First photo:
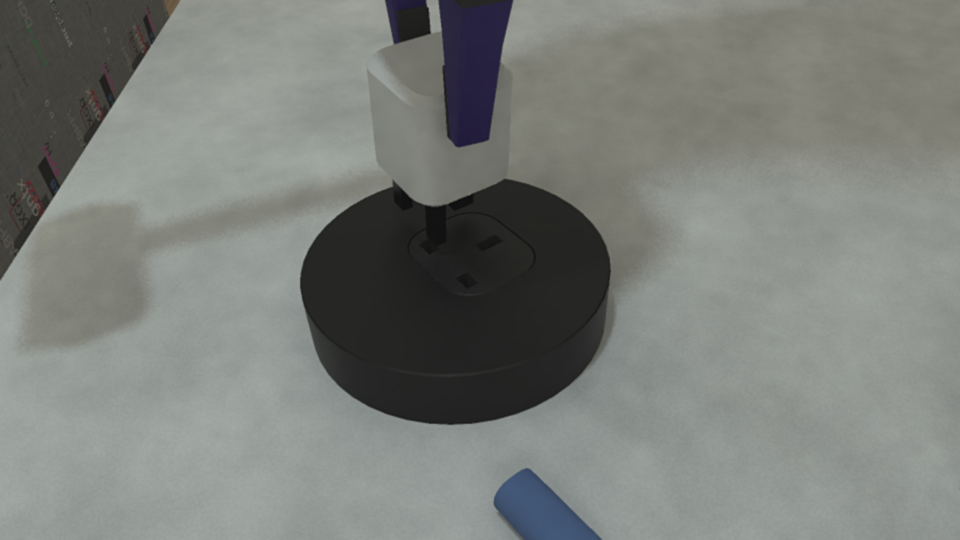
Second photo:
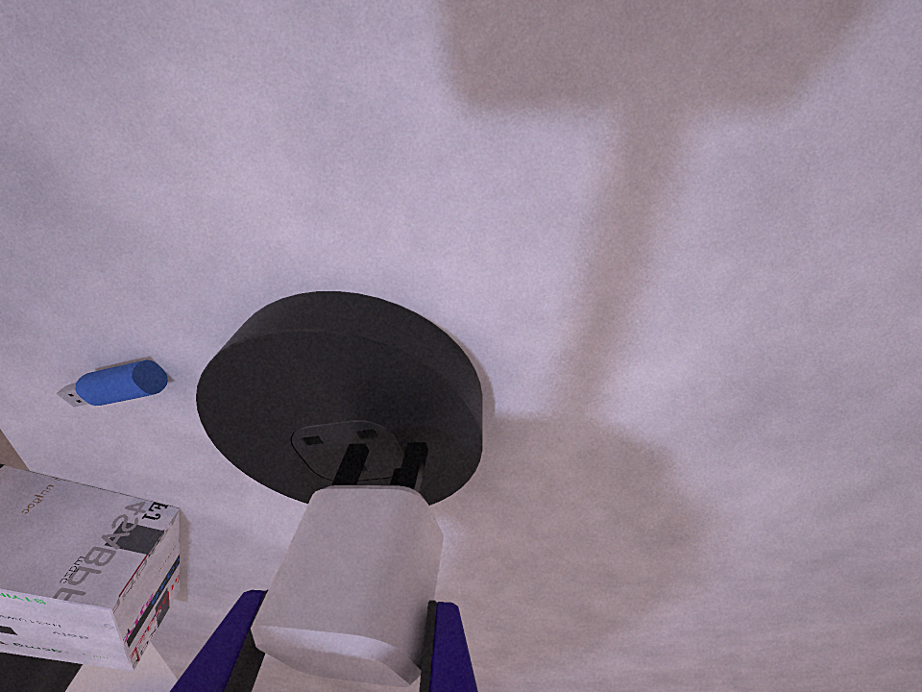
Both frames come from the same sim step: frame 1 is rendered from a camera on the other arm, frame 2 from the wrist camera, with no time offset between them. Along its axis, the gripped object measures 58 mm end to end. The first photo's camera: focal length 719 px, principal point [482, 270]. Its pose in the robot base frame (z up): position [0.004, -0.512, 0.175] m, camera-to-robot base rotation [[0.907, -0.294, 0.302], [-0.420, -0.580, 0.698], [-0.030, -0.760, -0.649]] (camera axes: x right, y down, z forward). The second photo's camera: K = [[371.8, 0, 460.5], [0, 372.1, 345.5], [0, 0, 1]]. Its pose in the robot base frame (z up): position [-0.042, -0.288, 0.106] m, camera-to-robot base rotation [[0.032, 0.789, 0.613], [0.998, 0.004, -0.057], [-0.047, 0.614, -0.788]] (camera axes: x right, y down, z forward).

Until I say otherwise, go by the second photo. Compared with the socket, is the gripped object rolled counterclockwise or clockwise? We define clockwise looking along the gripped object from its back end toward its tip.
clockwise
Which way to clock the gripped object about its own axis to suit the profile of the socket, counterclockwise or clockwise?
counterclockwise
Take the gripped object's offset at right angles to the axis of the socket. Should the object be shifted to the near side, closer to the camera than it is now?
No
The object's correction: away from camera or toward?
Away from the camera.
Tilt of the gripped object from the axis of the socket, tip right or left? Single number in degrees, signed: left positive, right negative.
-4.0
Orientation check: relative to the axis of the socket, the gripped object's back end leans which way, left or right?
left
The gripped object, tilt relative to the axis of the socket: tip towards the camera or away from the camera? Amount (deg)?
2.4° towards
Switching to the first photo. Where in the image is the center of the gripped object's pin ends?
[442, 212]
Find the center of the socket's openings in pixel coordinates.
[470, 251]
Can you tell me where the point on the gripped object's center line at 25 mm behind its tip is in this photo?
[441, 153]
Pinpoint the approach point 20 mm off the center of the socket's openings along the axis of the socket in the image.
[468, 202]
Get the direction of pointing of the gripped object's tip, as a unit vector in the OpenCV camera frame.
[-0.02, 0.72, 0.70]
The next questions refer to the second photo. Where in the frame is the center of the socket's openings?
[350, 453]
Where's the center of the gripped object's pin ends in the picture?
[396, 461]
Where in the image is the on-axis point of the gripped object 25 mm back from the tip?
[376, 531]
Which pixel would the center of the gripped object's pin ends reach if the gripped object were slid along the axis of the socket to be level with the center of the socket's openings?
[399, 451]
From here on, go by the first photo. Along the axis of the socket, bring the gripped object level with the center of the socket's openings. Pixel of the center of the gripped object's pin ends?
[443, 222]
